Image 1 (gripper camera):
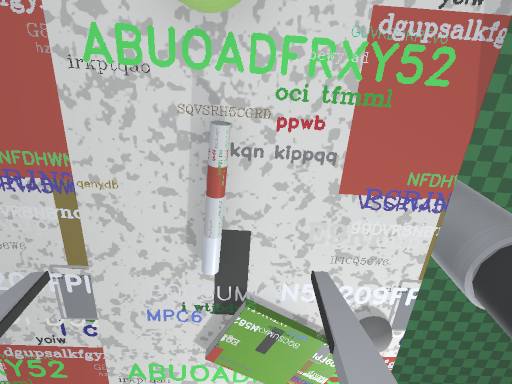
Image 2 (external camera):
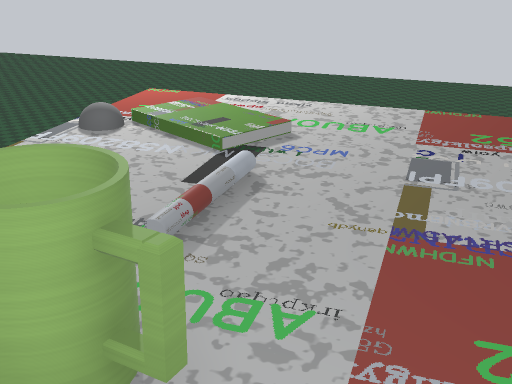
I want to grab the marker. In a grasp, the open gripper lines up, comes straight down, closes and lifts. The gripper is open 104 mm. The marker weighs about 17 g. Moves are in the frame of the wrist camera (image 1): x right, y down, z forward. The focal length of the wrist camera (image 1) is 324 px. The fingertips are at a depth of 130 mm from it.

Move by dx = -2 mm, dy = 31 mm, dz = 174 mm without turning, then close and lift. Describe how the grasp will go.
It's held firmly, and lifts cleanly.

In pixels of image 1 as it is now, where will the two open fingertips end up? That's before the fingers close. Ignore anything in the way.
[166, 260] and [277, 260]

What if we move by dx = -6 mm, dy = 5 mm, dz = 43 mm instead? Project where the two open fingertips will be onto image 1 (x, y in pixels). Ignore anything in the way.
[89, 263] and [285, 263]

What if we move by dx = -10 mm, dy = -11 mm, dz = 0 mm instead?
[23, 247] and [285, 247]

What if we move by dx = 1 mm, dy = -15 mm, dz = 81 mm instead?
[129, 220] and [290, 220]
